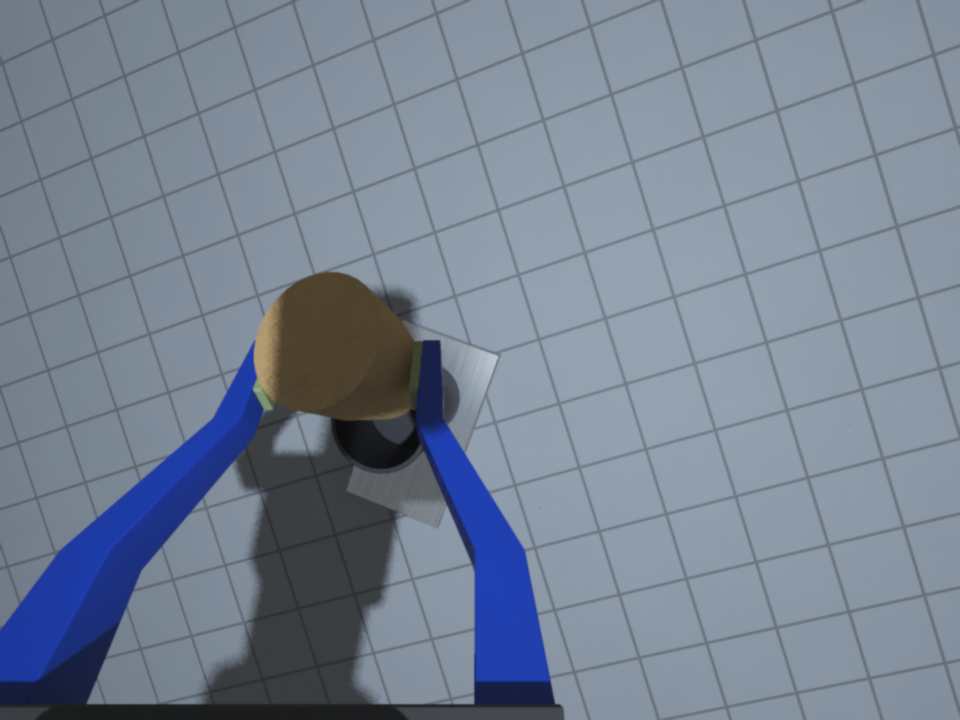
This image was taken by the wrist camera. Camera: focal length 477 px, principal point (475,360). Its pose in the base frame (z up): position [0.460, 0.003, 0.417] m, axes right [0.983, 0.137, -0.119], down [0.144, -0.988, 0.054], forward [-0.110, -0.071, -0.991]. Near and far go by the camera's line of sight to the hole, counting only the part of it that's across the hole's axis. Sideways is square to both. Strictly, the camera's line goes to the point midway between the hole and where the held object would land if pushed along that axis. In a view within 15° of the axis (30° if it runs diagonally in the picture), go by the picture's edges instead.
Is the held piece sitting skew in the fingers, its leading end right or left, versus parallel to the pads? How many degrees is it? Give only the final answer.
17° right
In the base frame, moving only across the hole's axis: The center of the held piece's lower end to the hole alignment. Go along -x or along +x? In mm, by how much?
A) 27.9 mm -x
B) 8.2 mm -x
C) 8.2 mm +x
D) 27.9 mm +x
B
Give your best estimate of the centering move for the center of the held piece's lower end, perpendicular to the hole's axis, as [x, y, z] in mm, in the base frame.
[-8.2, -20.8, 0.0]
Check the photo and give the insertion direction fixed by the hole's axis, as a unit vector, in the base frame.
[0.00, 0.00, -1.00]
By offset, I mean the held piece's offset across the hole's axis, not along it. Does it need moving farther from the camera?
Yes.
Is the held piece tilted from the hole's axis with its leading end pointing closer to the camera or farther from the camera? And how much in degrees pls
2° closer
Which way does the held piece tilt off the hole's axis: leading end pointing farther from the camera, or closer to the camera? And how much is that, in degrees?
2° closer
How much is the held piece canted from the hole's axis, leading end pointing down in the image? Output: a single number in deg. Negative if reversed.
+22
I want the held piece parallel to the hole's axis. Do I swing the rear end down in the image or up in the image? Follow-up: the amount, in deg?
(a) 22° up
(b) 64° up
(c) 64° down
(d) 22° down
d
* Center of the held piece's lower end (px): (388,377)
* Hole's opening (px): (379,423)
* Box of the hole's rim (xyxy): [335, 377, 424, 469]
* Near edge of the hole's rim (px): (420,405)
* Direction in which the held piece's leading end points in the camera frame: [0.29, 0.27, 0.92]
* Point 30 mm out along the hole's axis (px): (348,441)
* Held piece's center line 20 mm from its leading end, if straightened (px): (367,384)
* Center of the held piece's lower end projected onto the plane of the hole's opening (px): (407,371)
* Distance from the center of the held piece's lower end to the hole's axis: 22.3 mm
